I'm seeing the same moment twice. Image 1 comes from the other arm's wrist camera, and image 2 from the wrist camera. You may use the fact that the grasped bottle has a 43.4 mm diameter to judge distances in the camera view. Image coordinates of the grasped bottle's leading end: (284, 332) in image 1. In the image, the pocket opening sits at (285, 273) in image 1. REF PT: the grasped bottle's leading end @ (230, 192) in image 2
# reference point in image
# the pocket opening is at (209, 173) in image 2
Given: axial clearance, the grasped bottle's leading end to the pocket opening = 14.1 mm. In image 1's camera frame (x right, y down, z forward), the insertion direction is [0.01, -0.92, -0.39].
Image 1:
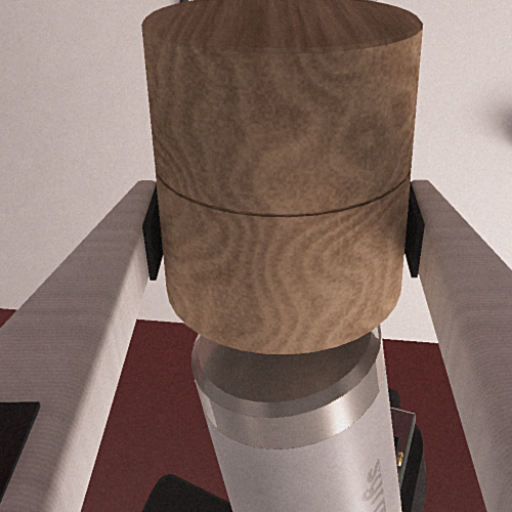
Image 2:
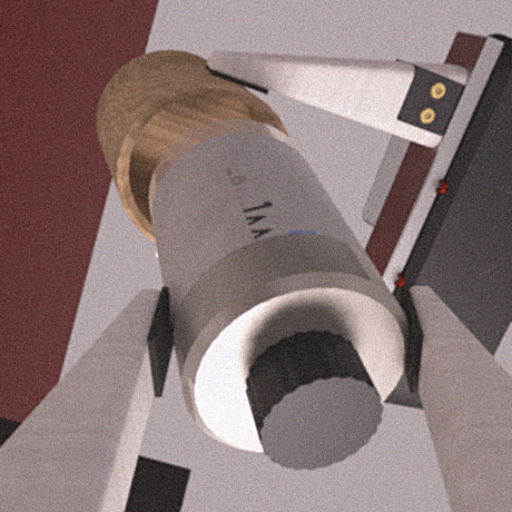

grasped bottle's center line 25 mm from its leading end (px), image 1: (300, 411)
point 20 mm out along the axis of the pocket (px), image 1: (285, 345)
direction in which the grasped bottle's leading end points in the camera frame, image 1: [-0.14, -0.90, -0.42]
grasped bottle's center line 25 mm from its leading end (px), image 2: (249, 240)
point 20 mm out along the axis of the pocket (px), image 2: (227, 198)
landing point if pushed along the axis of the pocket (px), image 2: (217, 175)
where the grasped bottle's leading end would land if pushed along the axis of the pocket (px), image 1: (284, 280)
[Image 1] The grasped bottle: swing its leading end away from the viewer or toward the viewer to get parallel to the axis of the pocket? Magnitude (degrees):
2 degrees away
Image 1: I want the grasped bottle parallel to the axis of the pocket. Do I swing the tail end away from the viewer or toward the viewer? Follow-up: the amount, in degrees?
2 degrees toward
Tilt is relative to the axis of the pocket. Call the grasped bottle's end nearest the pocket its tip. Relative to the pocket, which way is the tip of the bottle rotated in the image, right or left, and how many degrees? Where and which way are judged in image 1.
Left, 9 degrees
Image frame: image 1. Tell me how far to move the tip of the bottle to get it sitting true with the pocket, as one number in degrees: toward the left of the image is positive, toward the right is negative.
-9°
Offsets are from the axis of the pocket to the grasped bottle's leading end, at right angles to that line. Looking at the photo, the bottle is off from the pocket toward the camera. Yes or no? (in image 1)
Yes
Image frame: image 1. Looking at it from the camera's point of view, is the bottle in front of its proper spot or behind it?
front
